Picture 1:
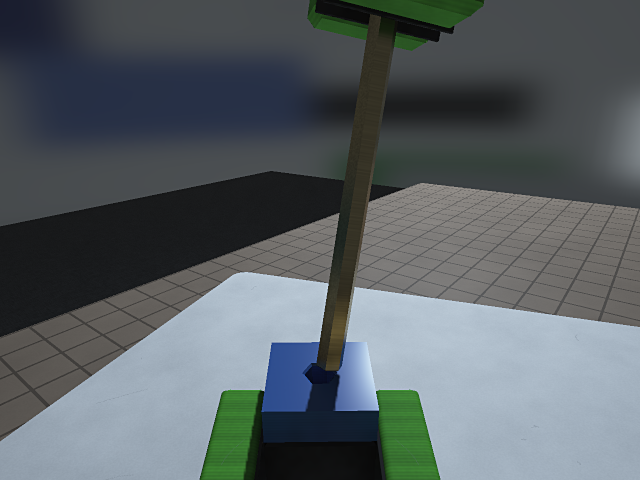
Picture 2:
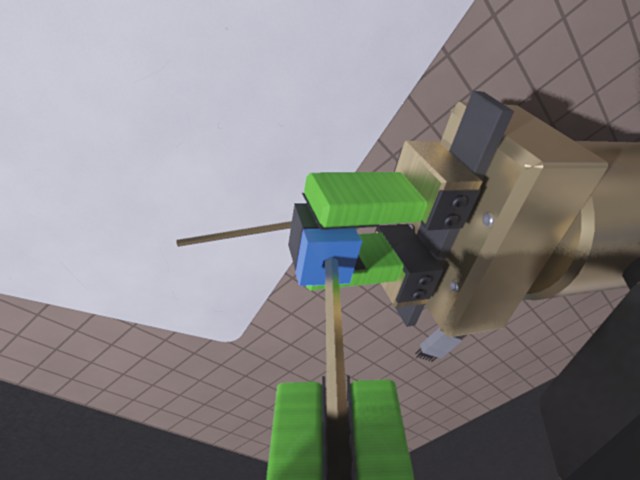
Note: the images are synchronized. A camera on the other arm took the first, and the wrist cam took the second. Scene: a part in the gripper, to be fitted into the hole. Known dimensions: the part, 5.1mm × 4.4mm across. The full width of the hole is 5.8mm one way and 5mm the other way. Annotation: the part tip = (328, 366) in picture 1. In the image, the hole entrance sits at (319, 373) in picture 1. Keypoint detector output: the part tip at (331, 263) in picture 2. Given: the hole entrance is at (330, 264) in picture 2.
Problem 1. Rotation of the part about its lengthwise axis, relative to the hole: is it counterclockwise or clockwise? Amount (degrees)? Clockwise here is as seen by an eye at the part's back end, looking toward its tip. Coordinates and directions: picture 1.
10.9° counterclockwise
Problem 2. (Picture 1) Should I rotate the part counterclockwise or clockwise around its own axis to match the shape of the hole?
clockwise
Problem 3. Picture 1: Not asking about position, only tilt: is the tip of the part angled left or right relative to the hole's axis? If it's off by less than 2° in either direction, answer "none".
left
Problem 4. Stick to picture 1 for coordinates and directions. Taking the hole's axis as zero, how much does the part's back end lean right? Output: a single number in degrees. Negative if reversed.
8.3
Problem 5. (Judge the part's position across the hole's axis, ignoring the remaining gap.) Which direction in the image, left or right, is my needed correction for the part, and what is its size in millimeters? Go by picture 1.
Left, 2 mm
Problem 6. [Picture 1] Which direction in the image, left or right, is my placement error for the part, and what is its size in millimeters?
Right, 2 mm
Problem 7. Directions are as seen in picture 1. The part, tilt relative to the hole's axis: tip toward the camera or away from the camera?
toward
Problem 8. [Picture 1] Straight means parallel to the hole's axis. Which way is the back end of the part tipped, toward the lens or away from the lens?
Away from the lens
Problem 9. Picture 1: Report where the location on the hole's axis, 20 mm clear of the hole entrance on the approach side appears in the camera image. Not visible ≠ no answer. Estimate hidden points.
(319, 279)
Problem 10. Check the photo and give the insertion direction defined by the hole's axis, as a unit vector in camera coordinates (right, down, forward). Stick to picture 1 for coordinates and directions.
[0.00, 0.92, 0.40]
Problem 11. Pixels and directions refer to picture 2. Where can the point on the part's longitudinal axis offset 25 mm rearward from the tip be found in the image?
(333, 308)
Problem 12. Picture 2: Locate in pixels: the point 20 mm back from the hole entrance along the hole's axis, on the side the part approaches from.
(346, 306)
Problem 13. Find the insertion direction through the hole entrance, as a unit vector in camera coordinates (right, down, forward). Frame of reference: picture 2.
[-0.24, -0.62, 0.74]
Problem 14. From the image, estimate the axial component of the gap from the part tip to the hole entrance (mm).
1
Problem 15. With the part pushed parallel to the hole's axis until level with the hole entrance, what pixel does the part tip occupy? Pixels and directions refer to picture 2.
(330, 260)
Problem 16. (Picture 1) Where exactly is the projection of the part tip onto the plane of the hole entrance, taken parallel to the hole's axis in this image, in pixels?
(328, 372)
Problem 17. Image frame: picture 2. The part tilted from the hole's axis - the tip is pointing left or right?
right
